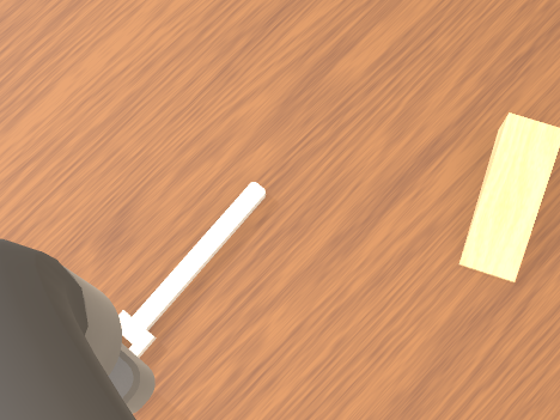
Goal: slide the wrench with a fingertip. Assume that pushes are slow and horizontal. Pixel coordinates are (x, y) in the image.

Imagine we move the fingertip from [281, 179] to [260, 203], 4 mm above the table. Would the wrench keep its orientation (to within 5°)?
Yes.
